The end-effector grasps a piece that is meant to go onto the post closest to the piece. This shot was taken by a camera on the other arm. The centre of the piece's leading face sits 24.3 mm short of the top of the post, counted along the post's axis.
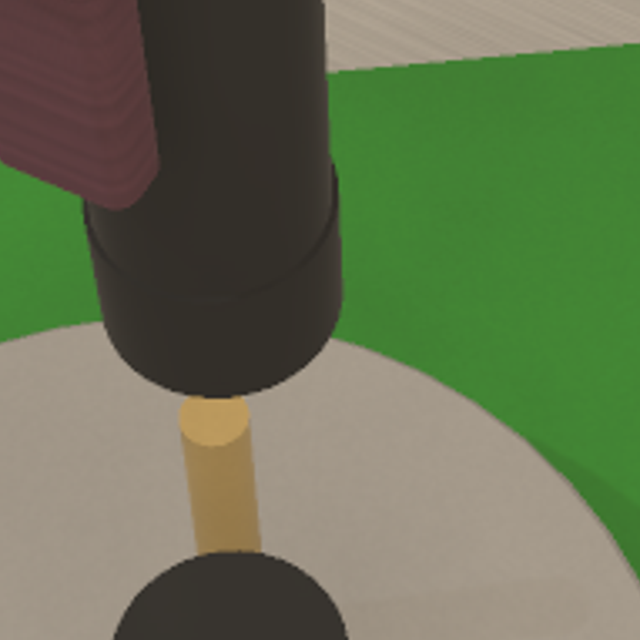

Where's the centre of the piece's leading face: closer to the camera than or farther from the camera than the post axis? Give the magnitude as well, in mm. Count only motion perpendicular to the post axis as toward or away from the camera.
6.2 mm closer

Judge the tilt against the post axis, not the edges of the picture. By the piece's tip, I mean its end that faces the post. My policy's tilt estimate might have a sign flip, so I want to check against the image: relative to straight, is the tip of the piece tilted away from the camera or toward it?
The tip is tilted away from the camera.

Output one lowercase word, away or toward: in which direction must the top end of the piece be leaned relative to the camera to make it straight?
away

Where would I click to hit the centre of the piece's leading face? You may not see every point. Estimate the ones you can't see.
(222, 295)

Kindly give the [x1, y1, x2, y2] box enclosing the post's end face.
[178, 385, 249, 446]

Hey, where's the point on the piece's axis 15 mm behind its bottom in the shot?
(206, 158)

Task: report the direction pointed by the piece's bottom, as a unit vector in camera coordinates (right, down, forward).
[0.00, 0.63, 0.78]

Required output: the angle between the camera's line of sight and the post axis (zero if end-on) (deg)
32

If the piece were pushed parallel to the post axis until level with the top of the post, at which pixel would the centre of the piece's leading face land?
(241, 486)

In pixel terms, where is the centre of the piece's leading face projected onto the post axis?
(191, 221)
